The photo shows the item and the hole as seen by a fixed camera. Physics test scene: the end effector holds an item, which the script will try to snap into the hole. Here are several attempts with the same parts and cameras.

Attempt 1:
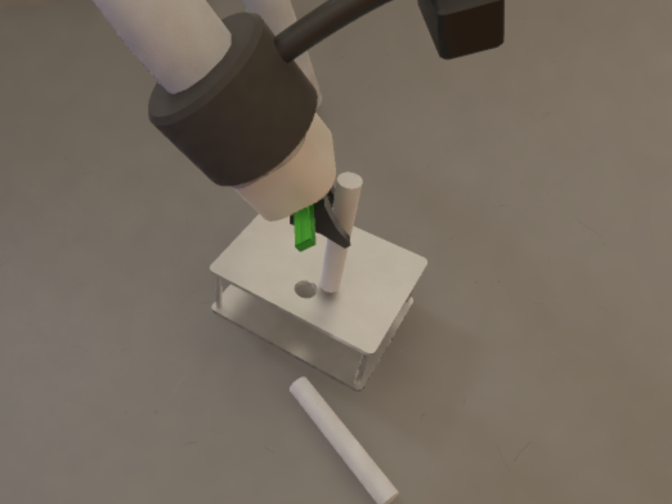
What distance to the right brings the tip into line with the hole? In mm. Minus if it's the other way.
-16

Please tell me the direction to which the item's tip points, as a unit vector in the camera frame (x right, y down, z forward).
[-0.03, 0.68, 0.74]

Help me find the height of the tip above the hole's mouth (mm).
5

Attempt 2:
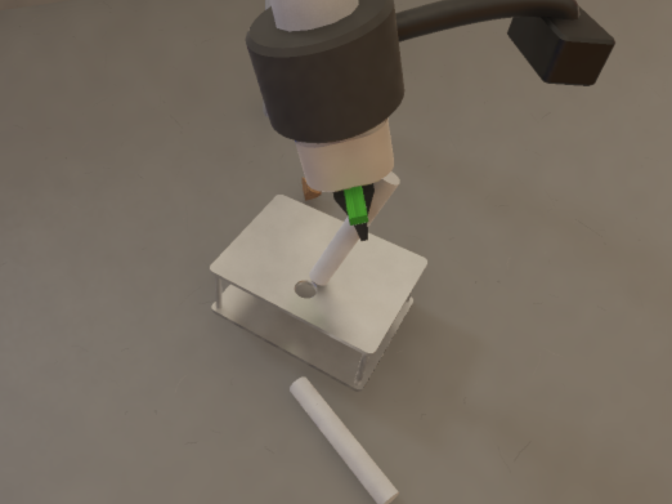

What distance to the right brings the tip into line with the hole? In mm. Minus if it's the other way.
-8

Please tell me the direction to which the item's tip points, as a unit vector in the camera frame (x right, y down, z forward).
[-0.38, 0.67, 0.64]

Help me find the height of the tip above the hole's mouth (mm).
5

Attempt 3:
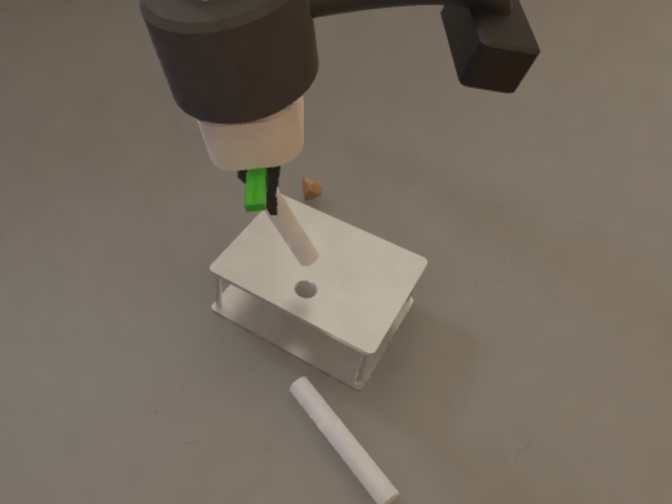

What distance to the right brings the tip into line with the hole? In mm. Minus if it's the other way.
1

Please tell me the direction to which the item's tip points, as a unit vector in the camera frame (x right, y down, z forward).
[0.49, 0.68, 0.54]

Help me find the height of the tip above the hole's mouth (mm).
29

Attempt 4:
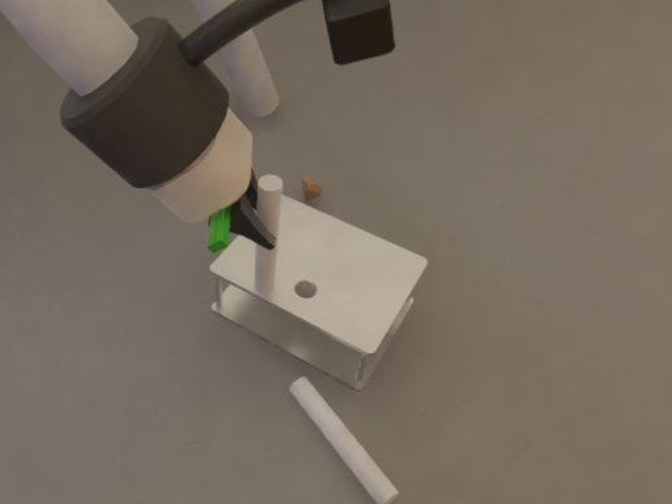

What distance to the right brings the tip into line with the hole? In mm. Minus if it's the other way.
30

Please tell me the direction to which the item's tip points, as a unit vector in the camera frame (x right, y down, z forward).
[-0.03, 0.68, 0.74]

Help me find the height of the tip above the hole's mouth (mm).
0

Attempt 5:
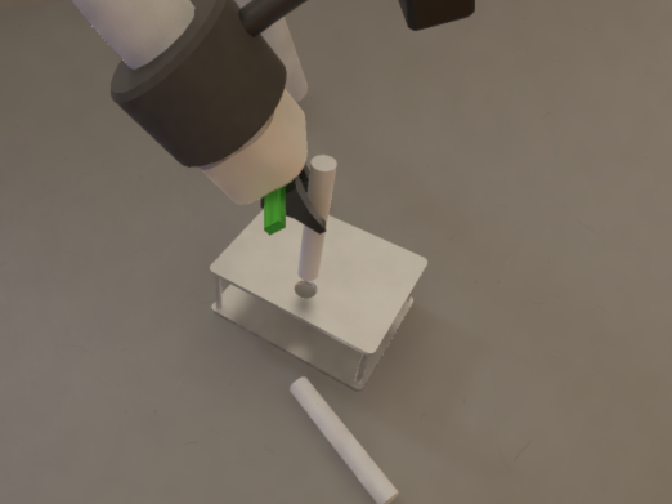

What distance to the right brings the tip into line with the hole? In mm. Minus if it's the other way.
0

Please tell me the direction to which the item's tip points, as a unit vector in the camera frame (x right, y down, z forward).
[-0.03, 0.68, 0.74]

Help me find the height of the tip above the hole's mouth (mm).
18

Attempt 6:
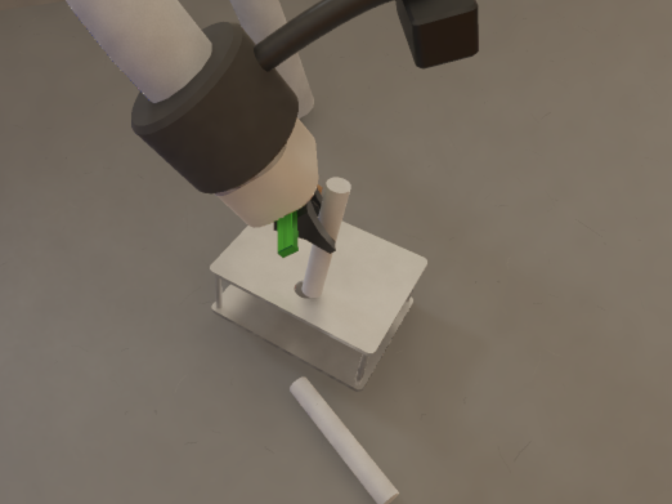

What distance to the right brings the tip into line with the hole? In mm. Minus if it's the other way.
-5

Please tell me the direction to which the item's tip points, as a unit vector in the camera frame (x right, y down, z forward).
[-0.10, 0.69, 0.71]

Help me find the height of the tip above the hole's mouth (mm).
1
